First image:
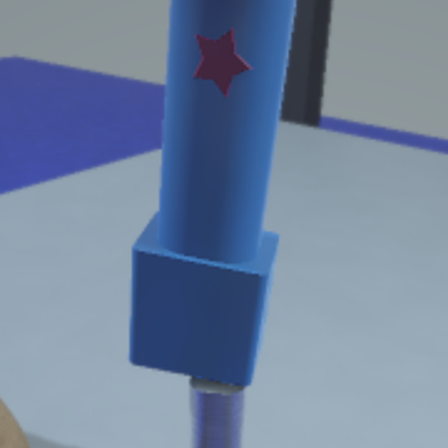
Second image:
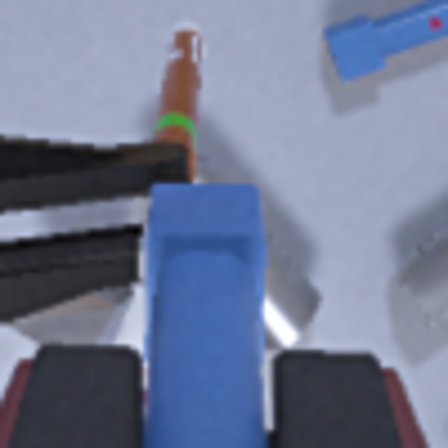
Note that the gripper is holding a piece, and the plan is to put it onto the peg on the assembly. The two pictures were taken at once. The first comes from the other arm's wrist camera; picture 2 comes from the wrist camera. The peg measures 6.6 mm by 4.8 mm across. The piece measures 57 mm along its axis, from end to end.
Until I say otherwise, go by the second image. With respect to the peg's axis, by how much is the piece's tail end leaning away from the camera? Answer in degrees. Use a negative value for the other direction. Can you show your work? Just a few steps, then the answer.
Leading end at (204, 243)
30 mm back along its center line: (204, 393)
If it were straight, that would be at (201, 365)
The difference has a component of 27.6 px away from the camera
At about 11.11 px/mm, that's 27.6 / 11.11 = 2.5 mm
Its tail end leans asin(2.5 / 30) = 5° that way, so its leading end points toward the camera
Final answer: 5
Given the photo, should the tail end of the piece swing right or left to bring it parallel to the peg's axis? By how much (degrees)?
left, 1°
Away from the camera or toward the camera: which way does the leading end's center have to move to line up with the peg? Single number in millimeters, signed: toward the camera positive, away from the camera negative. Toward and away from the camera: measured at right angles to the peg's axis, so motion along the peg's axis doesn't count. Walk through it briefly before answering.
The second image: leading end at (204, 243), peg at (160, 268)
The first image: leading end at (198, 351), peg at (218, 382)
Let g be the gap along the axis, d the offset away from the second image's camera, and s the offset to the right in the second image
s ≈ 5.0 mm
In the second image it looks -3.2 mm out along the axis: 0.36 g + 0.93 d - 0.04 s = -3.2
In the first image it looks 3.6 mm out along the axis: 0.86 g - 0.11 d + 0.5 s = 3.6
Solving: g = 0.8 mm, d = -3.5 mm
Final answer: -3.5
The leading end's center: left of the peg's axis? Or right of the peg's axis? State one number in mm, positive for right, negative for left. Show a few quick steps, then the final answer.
Leading end at (204, 243), peg at (160, 268)
Gap along the axis ≈ 0.8 mm
Pushed straight on, it lands at (204, 241)
Its miss has a component of 42.6 px right
Scale that way ≈ 8.59 px/mm
Offset = 42.6 / 8.59 = 5.0 mm
Final answer: 5.0
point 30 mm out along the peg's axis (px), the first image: (225, 91)
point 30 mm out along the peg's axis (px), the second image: (145, 396)
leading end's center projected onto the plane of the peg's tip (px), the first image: (198, 357)
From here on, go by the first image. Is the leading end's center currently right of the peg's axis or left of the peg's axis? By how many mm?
left, 2.3 mm
